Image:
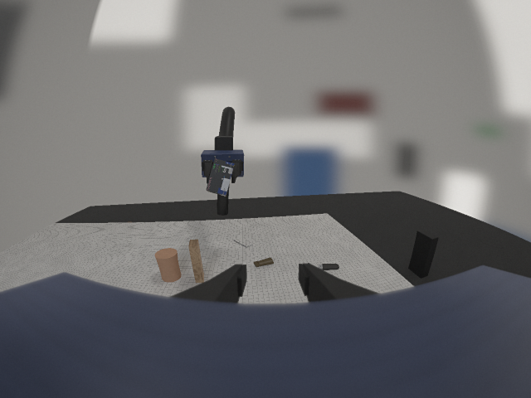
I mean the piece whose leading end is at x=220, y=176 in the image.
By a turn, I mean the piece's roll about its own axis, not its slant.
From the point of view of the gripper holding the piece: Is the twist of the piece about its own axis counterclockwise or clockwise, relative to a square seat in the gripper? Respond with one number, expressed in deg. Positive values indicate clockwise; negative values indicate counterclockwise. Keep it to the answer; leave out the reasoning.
-15.3
